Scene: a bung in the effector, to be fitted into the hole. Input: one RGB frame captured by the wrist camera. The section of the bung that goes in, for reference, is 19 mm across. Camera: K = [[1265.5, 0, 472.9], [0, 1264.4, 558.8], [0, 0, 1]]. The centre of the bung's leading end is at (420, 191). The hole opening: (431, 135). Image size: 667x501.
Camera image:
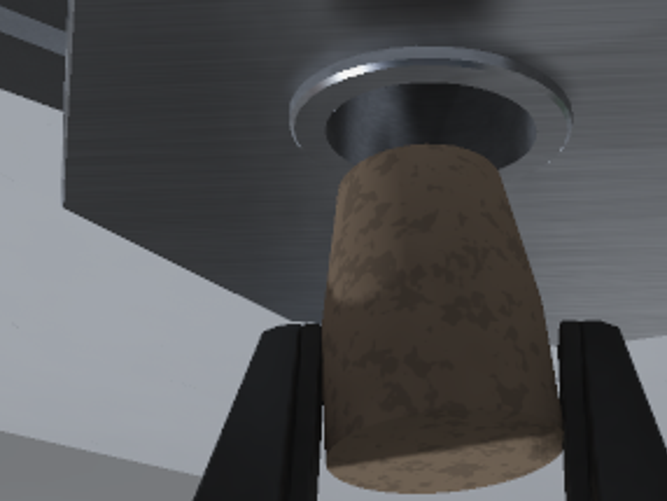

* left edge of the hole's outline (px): (325, 134)
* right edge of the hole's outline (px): (536, 136)
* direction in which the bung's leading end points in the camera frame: [-0.10, -0.96, 0.26]
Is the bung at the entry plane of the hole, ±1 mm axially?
no
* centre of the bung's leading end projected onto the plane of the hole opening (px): (419, 111)
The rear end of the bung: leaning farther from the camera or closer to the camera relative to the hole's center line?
closer
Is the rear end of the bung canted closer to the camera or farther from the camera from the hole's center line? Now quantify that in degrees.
8° closer
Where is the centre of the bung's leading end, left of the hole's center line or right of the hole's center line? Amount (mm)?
1.0 mm left
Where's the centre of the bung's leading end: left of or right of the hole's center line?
left
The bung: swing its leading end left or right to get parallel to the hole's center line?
right
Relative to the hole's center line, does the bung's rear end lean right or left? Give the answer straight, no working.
right
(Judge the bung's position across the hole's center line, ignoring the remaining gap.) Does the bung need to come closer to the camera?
No.
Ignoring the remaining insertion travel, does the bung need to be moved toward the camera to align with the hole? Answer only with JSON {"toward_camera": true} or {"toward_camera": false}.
{"toward_camera": false}
